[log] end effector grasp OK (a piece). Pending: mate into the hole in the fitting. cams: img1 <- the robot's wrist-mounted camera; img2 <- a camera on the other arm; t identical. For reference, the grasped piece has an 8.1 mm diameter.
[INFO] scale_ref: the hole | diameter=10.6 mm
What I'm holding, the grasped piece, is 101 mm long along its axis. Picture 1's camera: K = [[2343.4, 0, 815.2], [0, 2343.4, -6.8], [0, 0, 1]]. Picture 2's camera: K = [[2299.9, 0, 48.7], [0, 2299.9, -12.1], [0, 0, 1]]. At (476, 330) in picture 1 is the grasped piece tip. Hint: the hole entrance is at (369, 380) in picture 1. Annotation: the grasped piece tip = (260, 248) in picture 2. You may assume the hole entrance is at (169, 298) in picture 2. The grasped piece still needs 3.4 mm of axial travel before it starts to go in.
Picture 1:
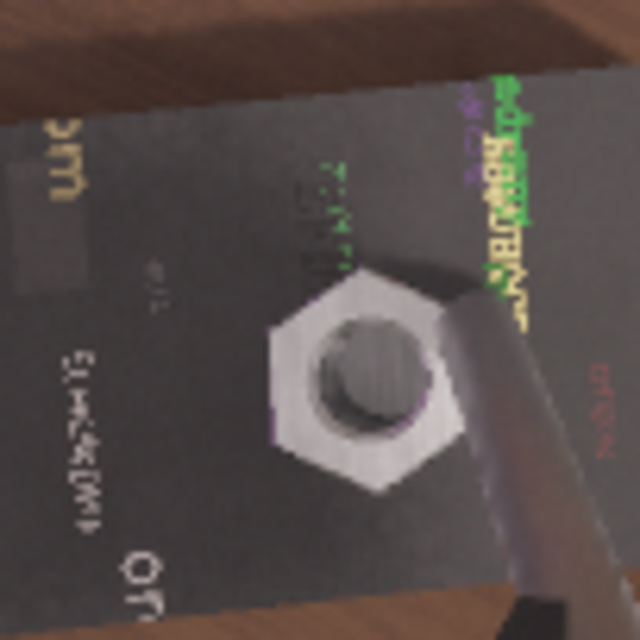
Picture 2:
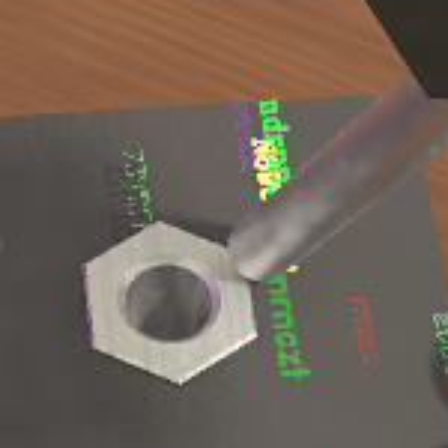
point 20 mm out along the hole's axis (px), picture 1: (340, 399)
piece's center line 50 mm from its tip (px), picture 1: (559, 557)
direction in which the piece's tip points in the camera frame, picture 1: [-0.27, -0.22, 0.94]
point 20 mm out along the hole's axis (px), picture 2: (178, 205)
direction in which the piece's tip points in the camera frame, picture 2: [-0.22, 0.35, 0.91]
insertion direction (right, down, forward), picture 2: [-0.01, 0.63, 0.78]
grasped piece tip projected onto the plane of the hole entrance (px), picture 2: (258, 263)
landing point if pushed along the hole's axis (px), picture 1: (479, 328)

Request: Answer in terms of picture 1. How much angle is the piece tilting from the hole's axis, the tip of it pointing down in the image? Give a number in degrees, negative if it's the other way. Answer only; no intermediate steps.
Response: -17

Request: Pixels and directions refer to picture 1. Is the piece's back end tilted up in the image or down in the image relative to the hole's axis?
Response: down

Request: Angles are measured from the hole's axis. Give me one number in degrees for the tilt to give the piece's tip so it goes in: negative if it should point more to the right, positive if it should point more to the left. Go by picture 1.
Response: -12°

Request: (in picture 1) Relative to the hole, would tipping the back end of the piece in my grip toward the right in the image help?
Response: No

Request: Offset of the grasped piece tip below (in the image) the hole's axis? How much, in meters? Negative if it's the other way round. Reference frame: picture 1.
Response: -0.005

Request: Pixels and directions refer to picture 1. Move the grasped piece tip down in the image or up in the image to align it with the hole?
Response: down

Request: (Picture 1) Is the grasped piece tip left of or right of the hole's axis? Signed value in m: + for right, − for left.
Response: +0.011

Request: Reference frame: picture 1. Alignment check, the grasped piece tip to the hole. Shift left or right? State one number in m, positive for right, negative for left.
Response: -0.011

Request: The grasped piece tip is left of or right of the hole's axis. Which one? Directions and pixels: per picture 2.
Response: right

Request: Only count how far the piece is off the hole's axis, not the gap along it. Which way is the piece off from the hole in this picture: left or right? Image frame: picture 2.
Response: right
